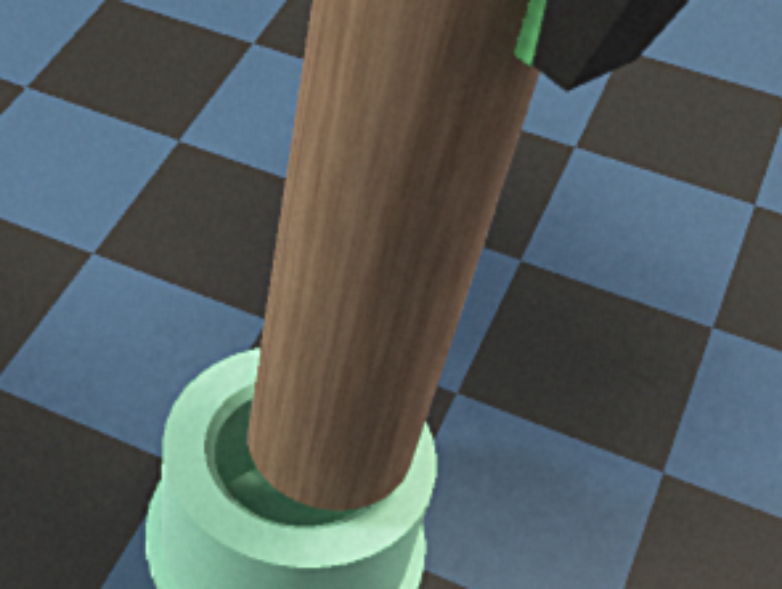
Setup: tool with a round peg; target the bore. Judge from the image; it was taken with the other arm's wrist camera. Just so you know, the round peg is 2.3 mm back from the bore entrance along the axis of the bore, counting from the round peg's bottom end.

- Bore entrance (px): [299, 449]
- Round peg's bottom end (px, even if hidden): [328, 446]
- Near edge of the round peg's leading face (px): [318, 505]
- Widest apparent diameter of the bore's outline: 170 px
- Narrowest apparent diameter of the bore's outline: 135 px
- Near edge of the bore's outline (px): [285, 518]
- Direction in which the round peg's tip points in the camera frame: [-0.03, 0.60, 0.80]
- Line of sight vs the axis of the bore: 36.5 degrees
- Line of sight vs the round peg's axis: 37.0 degrees
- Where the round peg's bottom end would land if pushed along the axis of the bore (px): [326, 458]
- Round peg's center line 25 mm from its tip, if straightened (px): [355, 309]

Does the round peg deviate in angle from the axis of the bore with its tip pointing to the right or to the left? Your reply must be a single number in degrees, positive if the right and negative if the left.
-1.3
